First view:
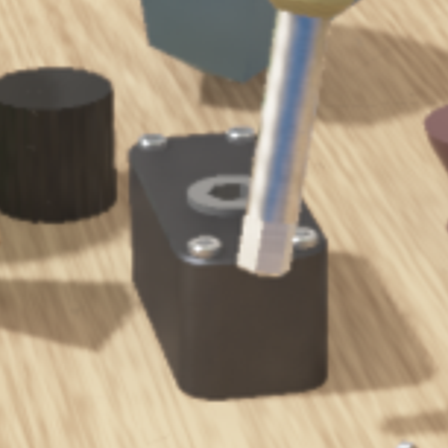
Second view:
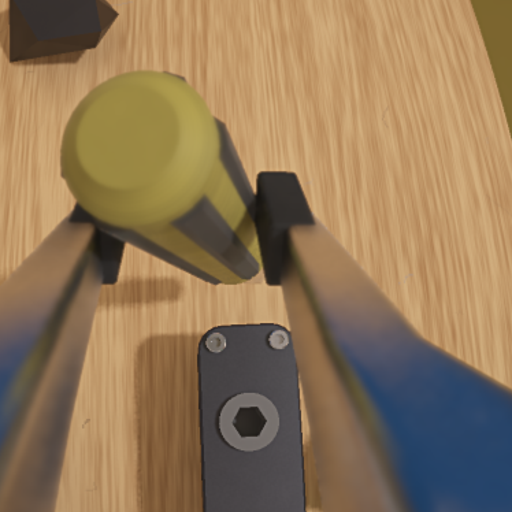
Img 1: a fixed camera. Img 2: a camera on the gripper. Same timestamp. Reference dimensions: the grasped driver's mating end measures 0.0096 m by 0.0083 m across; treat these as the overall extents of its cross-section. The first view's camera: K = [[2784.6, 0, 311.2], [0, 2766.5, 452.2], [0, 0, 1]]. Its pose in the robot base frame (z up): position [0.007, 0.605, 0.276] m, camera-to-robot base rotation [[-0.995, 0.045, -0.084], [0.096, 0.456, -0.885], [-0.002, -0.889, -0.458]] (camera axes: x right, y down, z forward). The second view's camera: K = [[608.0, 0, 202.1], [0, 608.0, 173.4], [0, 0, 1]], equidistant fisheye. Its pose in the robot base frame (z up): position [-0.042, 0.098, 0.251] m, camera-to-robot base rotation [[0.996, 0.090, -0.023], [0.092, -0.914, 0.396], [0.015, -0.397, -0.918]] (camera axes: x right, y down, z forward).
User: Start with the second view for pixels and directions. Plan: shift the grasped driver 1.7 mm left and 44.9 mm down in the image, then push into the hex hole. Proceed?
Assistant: Not yet. Swing the grasped driver's rear end 11° right and 8° up in the image, pivoting on its leading end. Twist it 2° counterclockwise, as seen from its rear end. Then make that move, and push it straight in.
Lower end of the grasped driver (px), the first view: [263, 270]
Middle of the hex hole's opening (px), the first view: [232, 191]
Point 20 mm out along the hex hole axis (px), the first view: [230, 95]
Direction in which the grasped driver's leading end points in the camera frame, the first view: [-0.16, 0.94, 0.29]
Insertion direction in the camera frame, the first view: [0.00, 0.89, 0.46]
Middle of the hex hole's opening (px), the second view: [249, 421]
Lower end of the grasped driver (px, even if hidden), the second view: [253, 270]
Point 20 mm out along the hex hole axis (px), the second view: [256, 421]
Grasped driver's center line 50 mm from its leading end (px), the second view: [231, 247]
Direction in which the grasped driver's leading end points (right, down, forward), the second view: [0.18, 0.26, 0.95]
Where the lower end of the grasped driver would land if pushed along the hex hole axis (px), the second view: [252, 272]
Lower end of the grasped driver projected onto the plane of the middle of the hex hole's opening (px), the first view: [263, 283]
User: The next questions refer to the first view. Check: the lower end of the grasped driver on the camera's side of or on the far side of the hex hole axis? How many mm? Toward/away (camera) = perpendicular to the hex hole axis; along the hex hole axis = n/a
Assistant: Camera's side, 44.6 mm
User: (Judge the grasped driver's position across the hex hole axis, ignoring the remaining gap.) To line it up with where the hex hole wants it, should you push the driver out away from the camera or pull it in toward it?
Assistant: Push out
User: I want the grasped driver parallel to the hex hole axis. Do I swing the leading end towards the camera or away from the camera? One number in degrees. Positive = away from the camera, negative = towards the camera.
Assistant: 10
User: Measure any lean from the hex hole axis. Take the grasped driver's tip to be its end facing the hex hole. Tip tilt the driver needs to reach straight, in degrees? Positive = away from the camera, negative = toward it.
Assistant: +10°
